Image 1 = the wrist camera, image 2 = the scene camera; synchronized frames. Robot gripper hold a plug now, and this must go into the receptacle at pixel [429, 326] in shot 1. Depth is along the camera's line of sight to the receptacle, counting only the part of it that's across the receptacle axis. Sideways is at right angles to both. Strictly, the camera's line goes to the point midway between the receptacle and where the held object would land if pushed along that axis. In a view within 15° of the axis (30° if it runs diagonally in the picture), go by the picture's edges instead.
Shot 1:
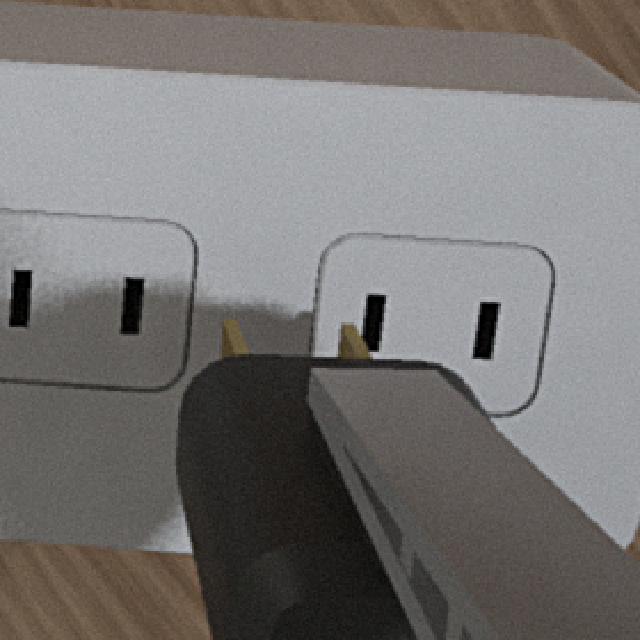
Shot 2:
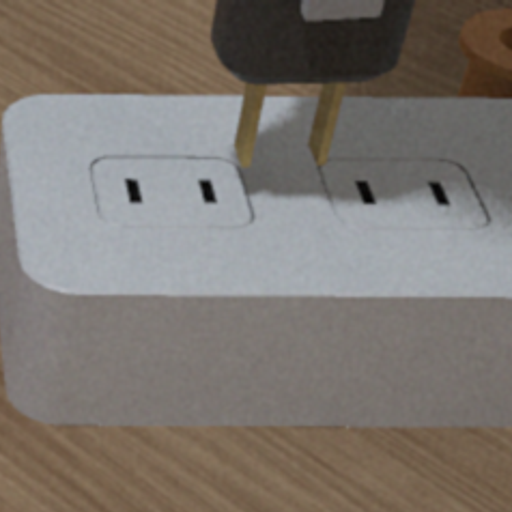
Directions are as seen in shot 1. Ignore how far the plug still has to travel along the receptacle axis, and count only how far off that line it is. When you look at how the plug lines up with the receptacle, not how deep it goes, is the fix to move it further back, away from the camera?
Yes

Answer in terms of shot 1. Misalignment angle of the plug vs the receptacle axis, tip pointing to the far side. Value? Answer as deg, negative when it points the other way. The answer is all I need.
-0.6

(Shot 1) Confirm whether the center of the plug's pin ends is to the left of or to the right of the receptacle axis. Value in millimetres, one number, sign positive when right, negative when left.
-15.2
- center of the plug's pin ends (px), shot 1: (285, 346)
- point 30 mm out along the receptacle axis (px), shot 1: (515, 469)
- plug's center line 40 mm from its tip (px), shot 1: (377, 568)
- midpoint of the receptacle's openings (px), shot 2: (170, 191)
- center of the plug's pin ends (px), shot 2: (278, 157)
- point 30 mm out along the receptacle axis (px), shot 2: (200, 29)
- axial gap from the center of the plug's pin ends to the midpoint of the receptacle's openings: 6.6 mm
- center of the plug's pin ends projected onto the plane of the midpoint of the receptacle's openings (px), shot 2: (270, 190)
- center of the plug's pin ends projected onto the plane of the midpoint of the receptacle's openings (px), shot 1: (275, 320)
